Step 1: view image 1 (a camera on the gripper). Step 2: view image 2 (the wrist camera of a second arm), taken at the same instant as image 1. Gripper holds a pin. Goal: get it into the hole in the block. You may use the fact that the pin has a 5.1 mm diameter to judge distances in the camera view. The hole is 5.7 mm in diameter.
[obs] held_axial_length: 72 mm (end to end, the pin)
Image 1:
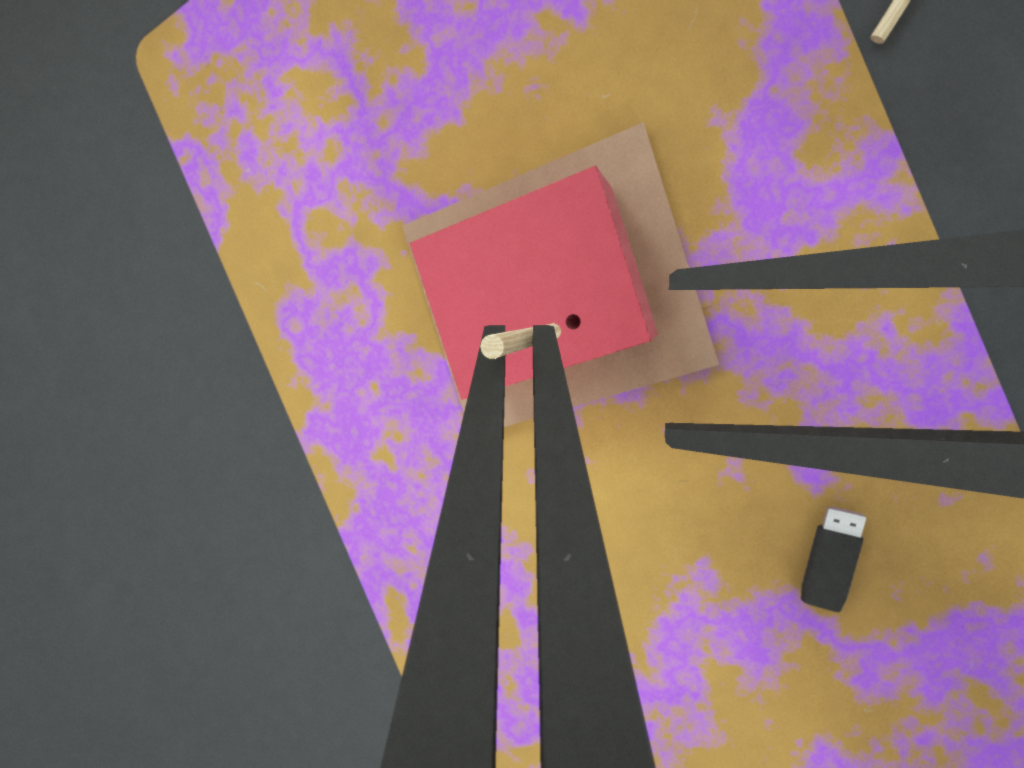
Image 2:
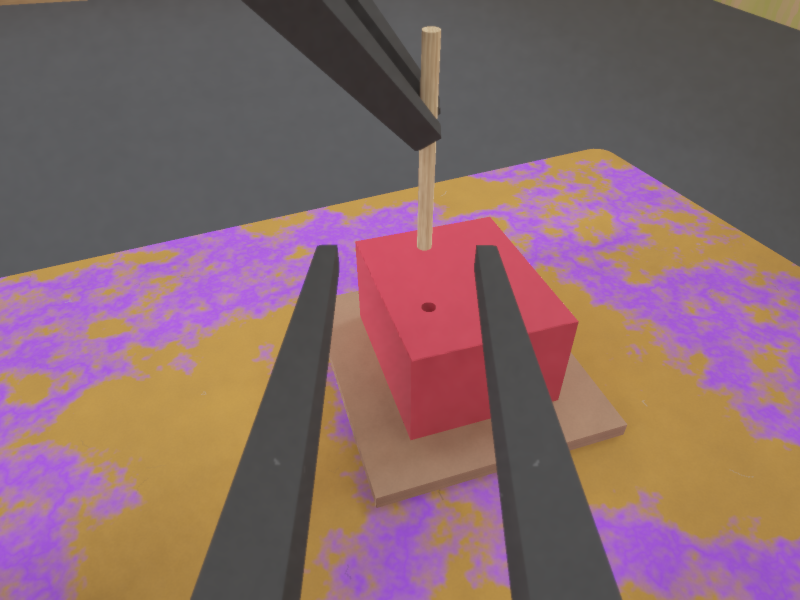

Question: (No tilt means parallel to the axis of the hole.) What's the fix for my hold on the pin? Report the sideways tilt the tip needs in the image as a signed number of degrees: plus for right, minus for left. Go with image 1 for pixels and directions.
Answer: 2.3°
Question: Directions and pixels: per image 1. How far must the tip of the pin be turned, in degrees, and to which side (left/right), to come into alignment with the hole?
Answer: 2.3 degrees, right
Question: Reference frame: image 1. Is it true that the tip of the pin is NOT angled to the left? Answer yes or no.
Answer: no
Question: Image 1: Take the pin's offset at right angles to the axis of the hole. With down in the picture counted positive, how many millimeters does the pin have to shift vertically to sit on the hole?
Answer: -2 mm
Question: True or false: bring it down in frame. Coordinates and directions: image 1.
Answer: False
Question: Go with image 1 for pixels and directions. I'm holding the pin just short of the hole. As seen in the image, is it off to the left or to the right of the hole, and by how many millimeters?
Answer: To the left, 1 mm
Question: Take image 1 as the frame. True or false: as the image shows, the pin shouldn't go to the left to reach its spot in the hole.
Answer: True
